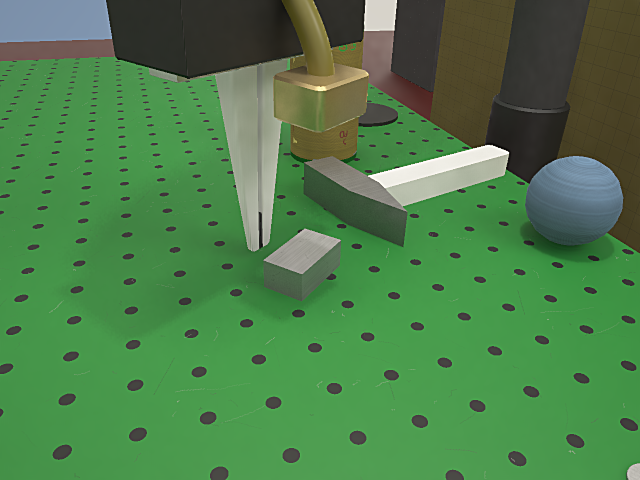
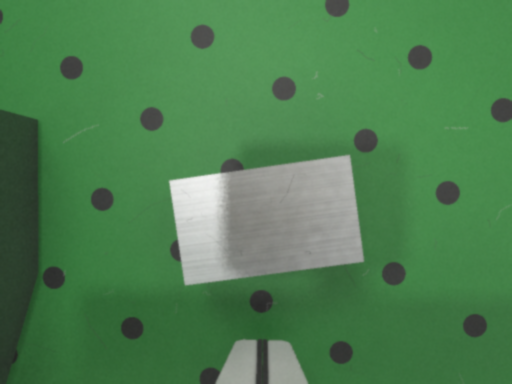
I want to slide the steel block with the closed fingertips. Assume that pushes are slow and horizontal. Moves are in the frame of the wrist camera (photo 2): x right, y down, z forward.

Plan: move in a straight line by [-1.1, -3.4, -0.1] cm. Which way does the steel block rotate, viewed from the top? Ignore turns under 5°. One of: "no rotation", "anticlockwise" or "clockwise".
clockwise
